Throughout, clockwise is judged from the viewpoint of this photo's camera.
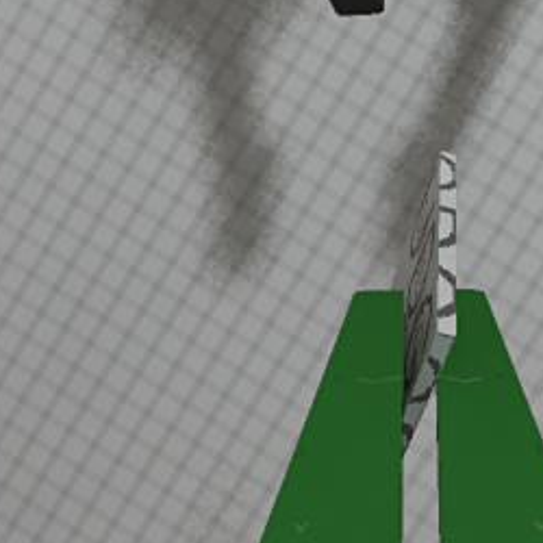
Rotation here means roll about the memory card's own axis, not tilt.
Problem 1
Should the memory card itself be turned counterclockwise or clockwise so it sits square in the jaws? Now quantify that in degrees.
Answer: Counterclockwise, 17°
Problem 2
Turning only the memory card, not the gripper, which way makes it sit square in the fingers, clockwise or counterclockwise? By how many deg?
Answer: Counterclockwise, 17°
